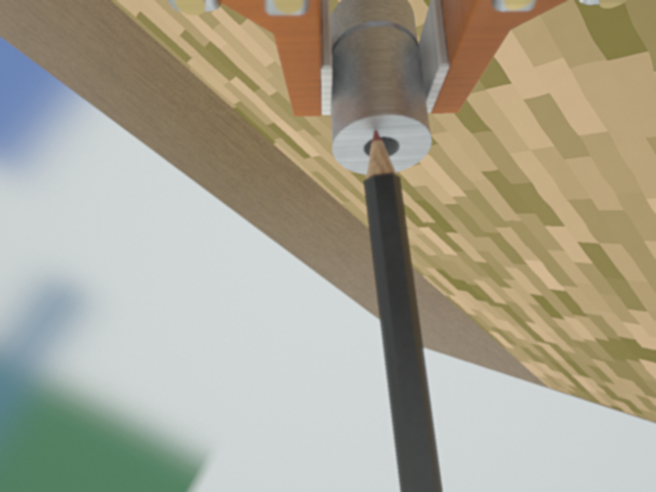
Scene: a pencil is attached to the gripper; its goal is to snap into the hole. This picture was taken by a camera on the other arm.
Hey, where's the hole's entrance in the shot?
[381, 147]
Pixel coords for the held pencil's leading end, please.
[375, 130]
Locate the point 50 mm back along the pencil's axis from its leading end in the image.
[407, 383]
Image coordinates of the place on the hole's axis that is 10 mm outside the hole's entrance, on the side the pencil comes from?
[384, 187]
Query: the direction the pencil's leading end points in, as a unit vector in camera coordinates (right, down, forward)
[-0.10, -0.98, 0.20]
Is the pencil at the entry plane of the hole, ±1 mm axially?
Yes
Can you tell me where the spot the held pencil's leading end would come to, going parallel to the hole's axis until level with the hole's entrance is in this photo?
[375, 130]
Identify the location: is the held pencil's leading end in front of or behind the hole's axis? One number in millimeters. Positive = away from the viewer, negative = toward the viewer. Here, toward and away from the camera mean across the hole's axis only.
-6.3
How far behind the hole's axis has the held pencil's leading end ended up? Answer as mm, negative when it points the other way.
-6.3
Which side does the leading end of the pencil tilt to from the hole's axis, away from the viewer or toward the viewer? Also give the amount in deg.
Toward, 13°
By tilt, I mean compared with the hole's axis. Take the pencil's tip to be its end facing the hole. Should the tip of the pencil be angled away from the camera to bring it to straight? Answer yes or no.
yes
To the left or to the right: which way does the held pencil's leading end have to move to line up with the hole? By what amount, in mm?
Right, 0.9 mm
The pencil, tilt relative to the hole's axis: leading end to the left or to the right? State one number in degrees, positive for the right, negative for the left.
-3
